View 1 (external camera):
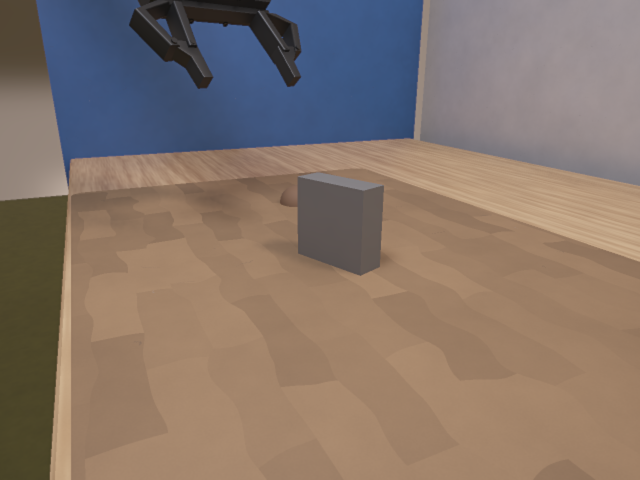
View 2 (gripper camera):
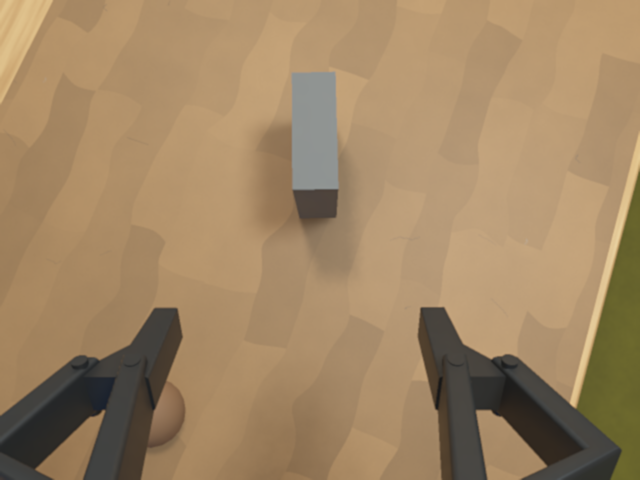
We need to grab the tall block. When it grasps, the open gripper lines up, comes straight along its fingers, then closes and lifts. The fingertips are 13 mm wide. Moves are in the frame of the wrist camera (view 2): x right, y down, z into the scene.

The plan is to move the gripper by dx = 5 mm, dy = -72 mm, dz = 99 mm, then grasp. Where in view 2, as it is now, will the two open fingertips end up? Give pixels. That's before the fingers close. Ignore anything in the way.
(239, 158) and (392, 156)

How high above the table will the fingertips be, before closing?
42 mm

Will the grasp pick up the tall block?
Yes.

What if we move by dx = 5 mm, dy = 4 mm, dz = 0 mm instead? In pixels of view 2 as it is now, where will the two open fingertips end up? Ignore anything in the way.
(195, 335) and (433, 334)
